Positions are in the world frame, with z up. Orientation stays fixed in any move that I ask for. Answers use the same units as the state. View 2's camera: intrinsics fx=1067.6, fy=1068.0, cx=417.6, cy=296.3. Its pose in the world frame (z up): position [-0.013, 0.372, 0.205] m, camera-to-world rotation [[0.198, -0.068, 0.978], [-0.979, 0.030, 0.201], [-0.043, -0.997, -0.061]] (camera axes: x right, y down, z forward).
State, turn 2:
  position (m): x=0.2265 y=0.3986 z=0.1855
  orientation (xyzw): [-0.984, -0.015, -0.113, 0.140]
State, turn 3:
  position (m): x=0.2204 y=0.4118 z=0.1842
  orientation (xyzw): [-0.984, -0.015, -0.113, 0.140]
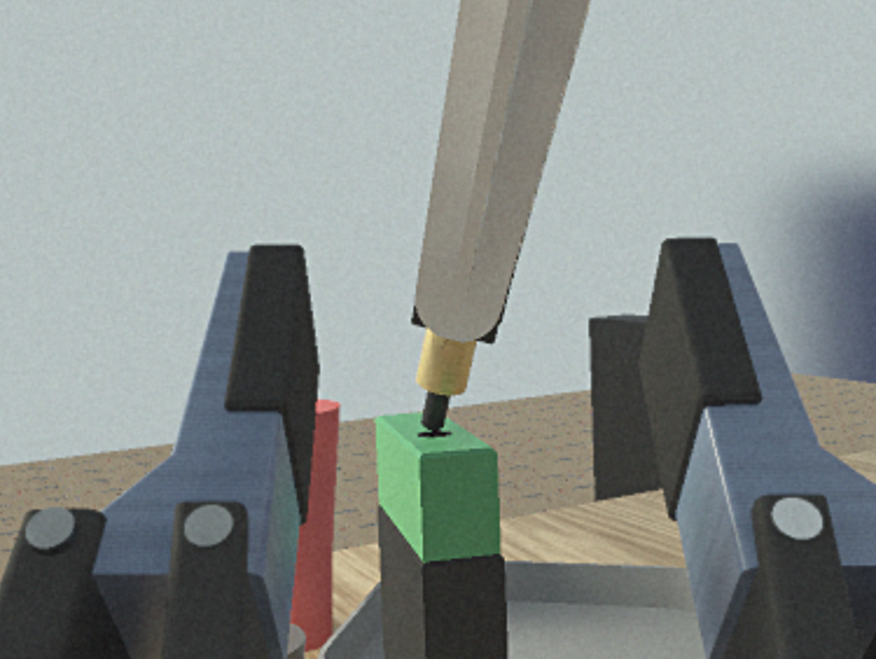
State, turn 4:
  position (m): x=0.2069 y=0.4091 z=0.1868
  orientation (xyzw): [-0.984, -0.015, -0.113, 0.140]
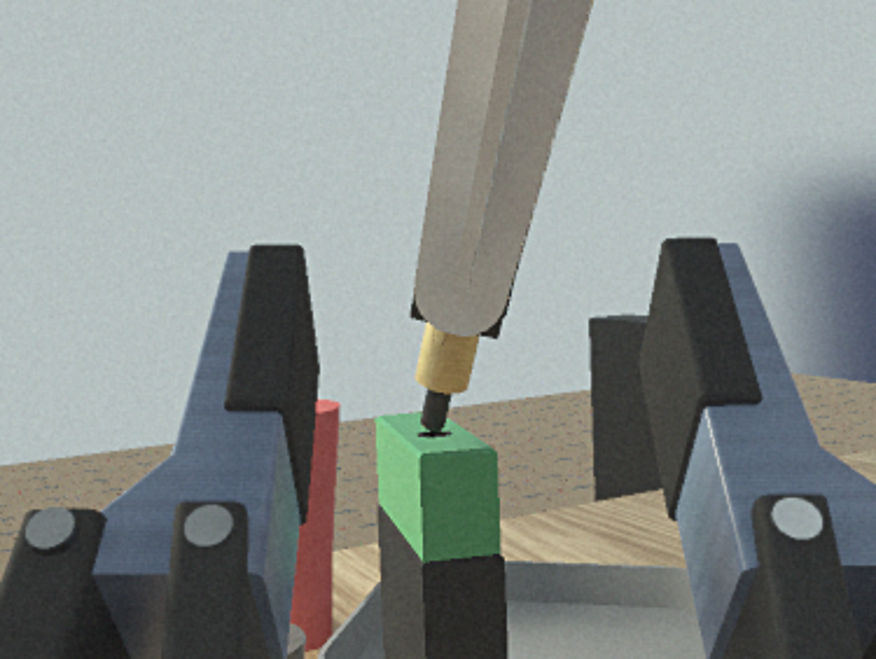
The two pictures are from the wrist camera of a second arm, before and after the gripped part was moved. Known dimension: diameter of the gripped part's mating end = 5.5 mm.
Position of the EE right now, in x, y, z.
x=0.2069 y=0.4091 z=0.1868
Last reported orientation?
[-0.984, -0.015, -0.113, 0.140]
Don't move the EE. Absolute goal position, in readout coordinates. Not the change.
x=0.2069 y=0.4091 z=0.1868
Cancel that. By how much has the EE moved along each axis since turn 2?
x=-0.0196 y=0.0105 z=0.0013
